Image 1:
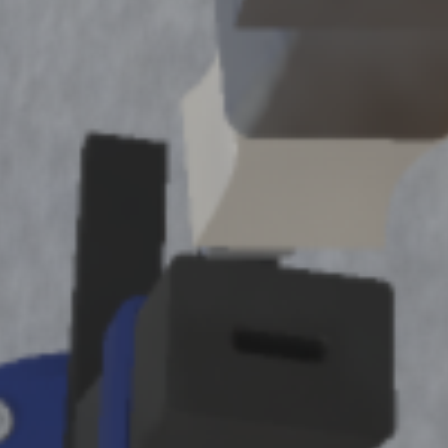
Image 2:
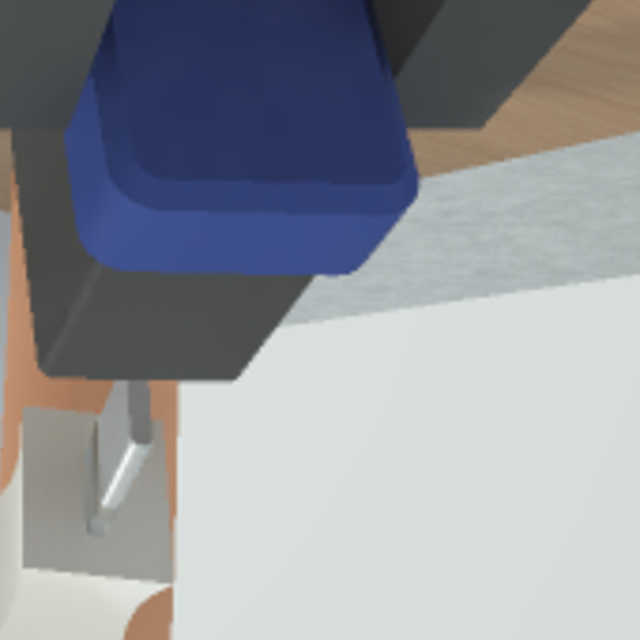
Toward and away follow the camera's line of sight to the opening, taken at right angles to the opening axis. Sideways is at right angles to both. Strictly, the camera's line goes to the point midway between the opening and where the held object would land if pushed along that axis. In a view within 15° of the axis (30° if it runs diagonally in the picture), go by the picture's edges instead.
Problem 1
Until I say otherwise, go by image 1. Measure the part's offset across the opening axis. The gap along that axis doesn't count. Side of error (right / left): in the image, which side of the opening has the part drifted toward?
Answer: Left
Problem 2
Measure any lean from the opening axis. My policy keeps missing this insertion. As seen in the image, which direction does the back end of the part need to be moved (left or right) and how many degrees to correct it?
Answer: Right, 4 degrees
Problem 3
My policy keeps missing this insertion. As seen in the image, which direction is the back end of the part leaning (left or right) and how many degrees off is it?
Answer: Left, 4 degrees
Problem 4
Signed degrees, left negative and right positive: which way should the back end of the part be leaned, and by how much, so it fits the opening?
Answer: +4°
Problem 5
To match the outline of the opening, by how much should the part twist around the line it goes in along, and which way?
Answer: Clockwise, 6°.
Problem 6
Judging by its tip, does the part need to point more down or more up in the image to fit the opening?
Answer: up
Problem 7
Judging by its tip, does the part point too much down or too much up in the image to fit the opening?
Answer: down
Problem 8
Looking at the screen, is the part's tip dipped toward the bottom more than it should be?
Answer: Yes
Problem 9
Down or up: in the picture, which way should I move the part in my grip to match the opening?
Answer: down
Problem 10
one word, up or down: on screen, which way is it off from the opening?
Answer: up
